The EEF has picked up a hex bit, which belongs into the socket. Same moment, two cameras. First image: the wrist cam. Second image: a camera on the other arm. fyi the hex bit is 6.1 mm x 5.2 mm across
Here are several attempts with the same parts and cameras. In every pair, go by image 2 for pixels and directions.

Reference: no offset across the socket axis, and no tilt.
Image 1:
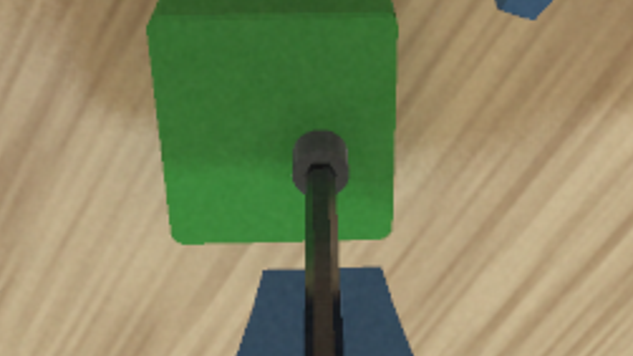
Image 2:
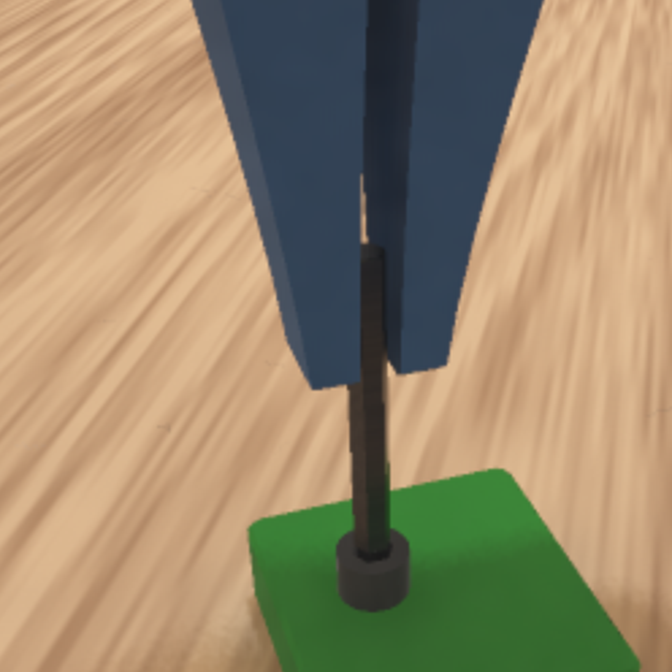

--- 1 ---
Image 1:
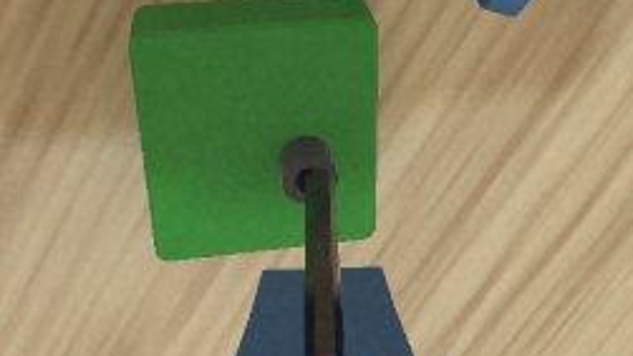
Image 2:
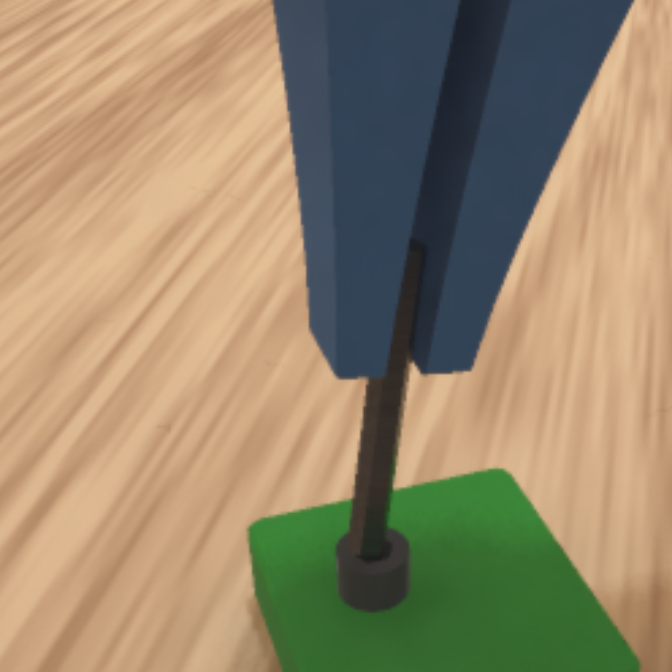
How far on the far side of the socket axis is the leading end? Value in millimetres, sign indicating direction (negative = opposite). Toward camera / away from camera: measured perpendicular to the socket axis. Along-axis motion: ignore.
-2.6

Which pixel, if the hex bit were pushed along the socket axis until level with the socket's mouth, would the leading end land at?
(366, 560)

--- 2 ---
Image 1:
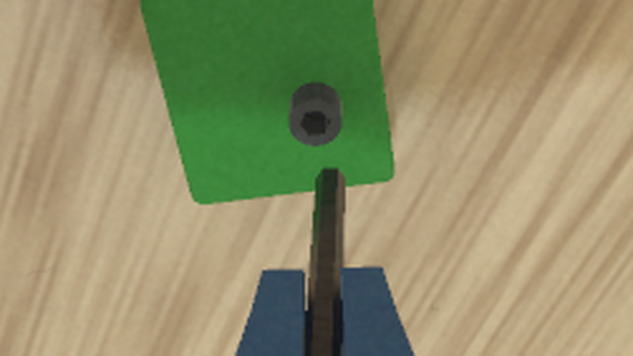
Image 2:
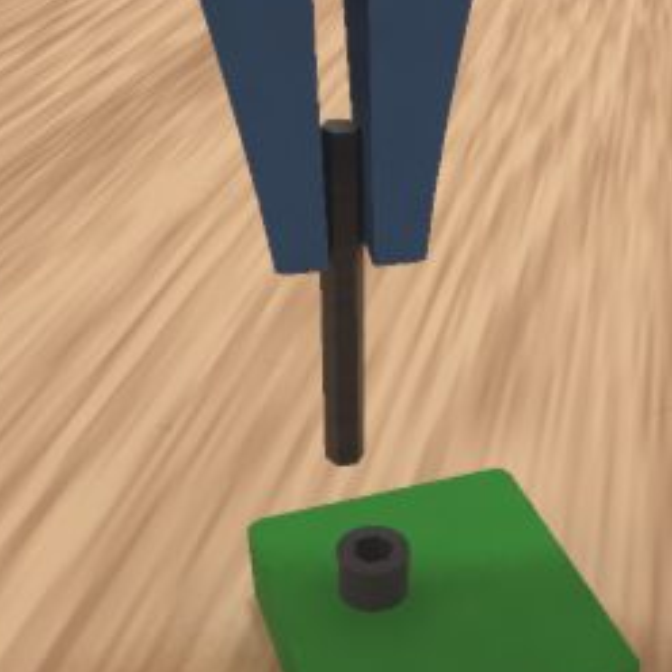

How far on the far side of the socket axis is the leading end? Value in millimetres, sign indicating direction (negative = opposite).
2.5

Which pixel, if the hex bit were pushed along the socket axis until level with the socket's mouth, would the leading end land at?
(348, 540)

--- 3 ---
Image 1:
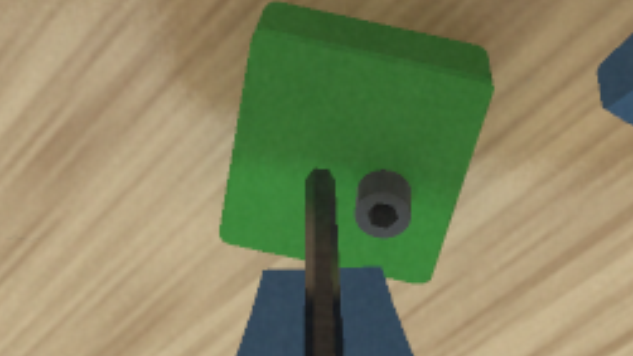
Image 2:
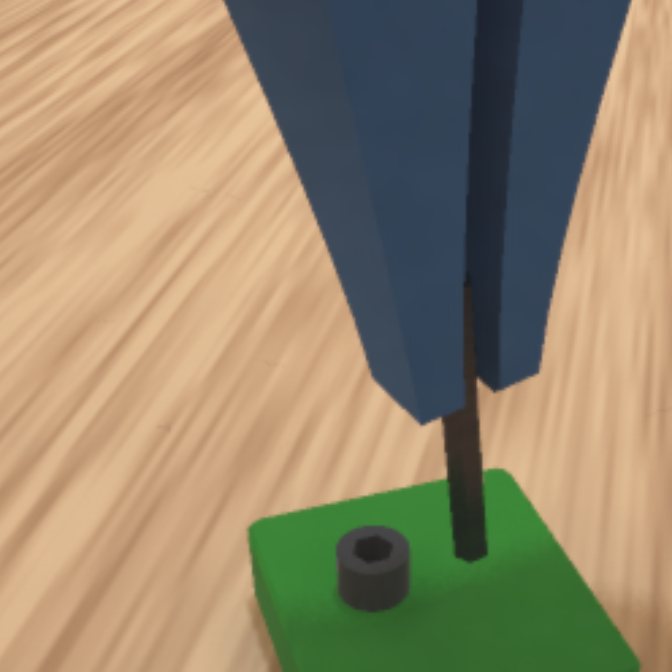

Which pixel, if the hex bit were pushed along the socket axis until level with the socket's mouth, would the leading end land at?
(471, 553)

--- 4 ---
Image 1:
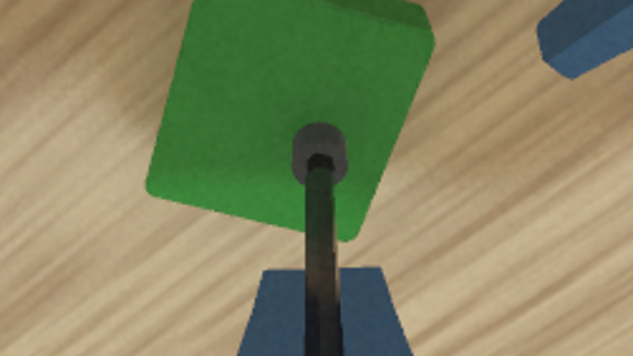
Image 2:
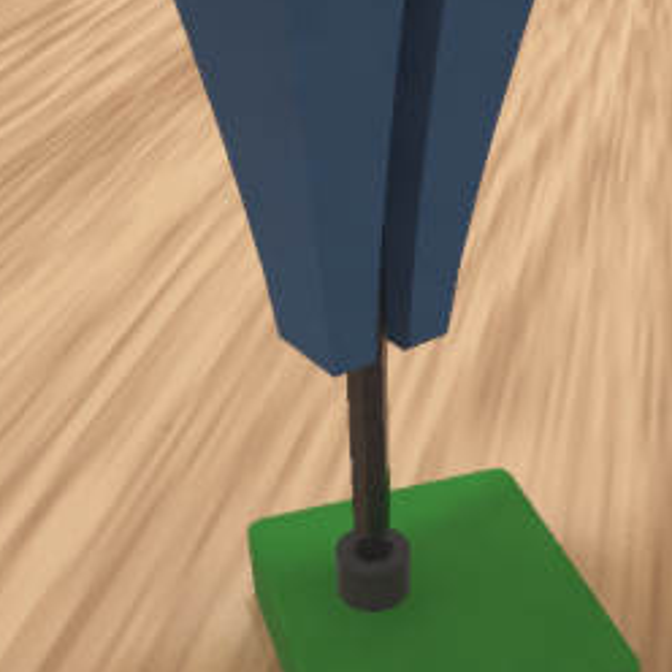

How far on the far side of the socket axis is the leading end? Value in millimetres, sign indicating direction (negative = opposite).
0.0

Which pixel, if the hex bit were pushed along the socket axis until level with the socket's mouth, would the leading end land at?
(372, 549)

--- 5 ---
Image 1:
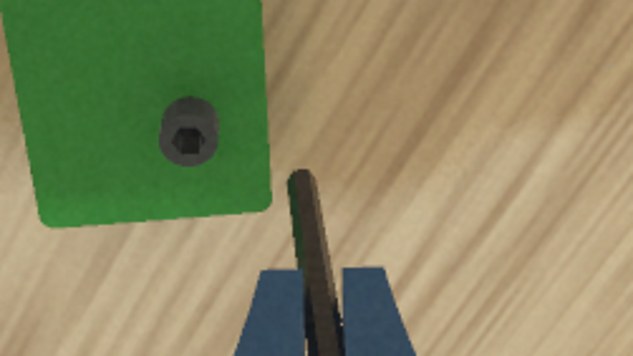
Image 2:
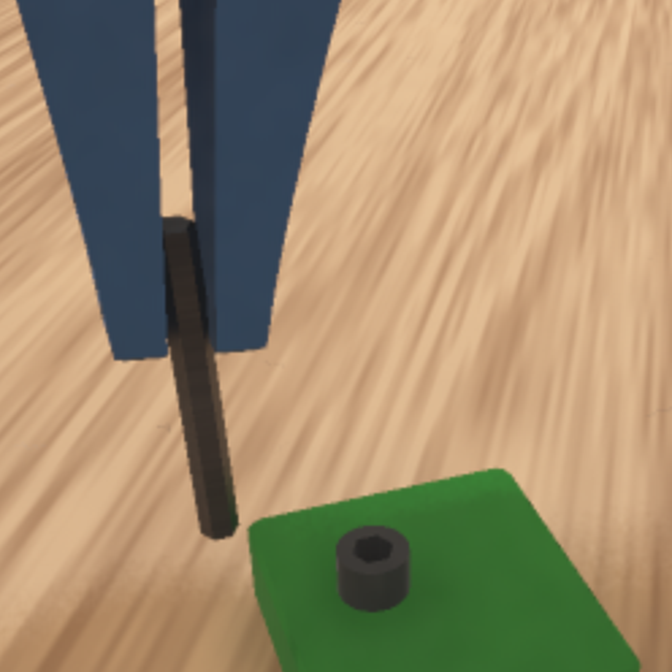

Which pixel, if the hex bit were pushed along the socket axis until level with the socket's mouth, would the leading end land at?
(222, 544)
